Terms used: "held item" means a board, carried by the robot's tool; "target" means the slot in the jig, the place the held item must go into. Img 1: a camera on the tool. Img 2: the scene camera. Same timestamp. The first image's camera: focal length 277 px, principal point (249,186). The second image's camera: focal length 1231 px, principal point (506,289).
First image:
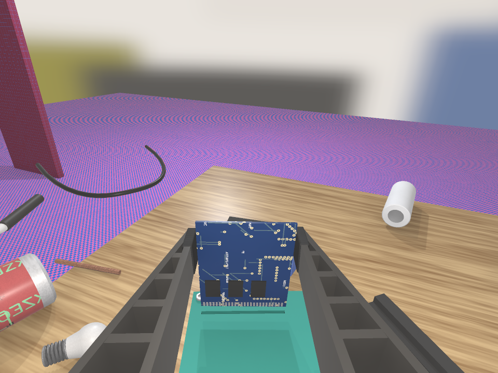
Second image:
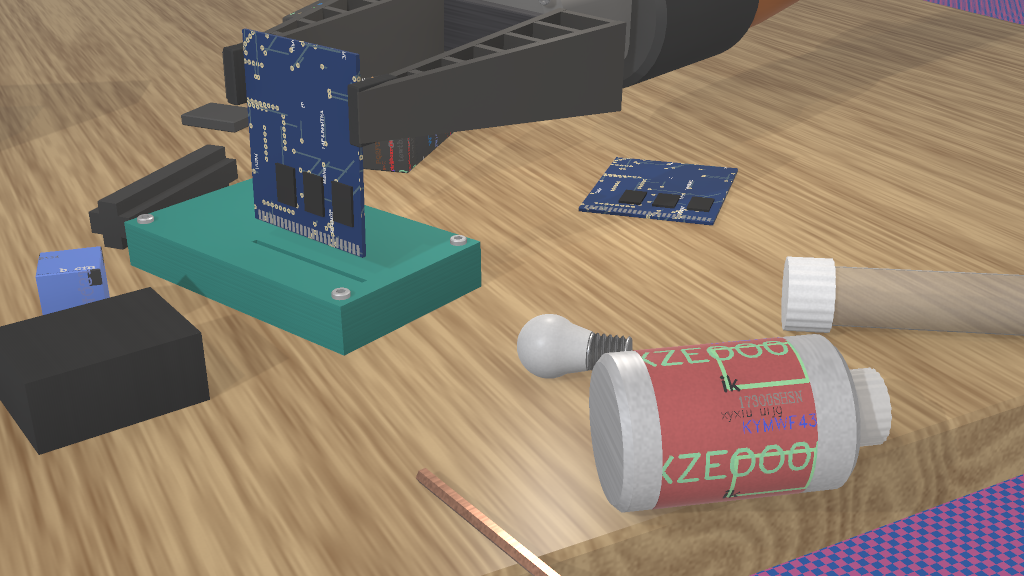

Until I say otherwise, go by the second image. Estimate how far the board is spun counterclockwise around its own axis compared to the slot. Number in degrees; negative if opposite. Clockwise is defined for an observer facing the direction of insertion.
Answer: -1.2

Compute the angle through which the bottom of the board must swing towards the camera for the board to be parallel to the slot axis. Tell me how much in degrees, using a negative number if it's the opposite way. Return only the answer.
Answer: -1.5

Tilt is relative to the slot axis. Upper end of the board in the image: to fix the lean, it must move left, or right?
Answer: left

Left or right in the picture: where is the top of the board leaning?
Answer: Right

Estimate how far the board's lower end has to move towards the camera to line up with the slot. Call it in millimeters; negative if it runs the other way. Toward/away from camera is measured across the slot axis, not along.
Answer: 0.9
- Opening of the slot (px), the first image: (243,312)
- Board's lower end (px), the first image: (243,305)
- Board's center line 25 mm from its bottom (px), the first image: (244,277)
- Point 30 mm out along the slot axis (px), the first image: (244,278)
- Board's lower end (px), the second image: (308,237)
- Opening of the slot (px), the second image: (307,260)
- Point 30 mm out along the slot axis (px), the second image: (300,176)
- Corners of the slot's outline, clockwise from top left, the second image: (251,241), (256,239), (367,280), (362,282)
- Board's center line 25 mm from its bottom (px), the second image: (304,165)
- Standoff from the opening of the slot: 8.1 mm
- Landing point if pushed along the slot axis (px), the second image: (310,258)
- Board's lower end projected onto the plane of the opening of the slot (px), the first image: (243,314)
